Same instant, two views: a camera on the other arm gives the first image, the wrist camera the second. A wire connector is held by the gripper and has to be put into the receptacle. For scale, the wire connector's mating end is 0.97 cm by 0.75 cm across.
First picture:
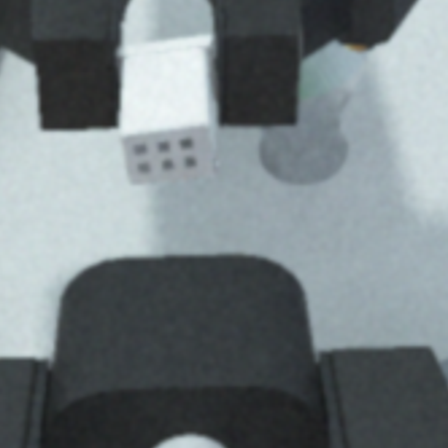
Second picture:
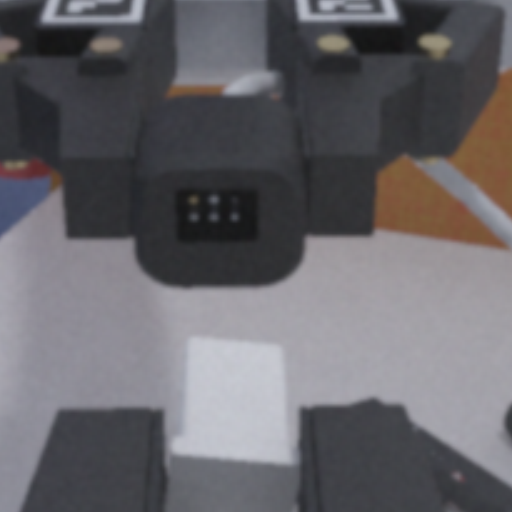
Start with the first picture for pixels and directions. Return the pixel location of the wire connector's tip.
(168, 155)

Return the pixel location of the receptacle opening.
(186, 317)

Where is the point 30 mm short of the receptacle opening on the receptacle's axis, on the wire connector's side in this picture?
(182, 125)

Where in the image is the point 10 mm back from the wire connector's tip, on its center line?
(168, 100)

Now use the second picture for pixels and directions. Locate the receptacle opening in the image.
(217, 215)

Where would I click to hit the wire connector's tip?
(230, 370)

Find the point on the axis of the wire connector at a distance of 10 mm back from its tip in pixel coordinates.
(231, 441)

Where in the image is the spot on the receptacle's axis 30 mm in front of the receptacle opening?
(215, 396)

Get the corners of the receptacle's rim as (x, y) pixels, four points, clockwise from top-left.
(174, 188), (259, 187), (258, 242), (176, 243)

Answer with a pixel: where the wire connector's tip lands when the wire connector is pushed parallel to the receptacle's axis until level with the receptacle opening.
(230, 221)

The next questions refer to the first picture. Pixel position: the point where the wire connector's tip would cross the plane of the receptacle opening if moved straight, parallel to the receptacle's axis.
(168, 325)

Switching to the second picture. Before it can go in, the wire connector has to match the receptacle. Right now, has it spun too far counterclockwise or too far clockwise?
clockwise

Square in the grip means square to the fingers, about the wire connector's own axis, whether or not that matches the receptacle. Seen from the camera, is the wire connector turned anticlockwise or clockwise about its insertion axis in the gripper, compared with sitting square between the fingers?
Clockwise

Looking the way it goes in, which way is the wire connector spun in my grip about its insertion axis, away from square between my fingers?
Clockwise

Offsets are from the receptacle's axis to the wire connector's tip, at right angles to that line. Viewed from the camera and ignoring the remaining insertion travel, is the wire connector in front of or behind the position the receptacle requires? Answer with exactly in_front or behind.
behind

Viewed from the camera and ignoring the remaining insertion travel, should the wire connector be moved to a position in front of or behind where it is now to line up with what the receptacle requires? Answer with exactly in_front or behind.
in_front

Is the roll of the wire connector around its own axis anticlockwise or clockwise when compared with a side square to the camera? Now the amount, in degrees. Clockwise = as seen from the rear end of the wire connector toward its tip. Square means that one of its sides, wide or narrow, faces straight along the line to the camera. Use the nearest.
8° clockwise

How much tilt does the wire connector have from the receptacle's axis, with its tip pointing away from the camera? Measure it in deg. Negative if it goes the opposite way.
+3

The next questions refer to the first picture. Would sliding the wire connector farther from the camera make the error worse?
Yes

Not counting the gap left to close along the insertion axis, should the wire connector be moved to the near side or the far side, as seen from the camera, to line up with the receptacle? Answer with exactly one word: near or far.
near
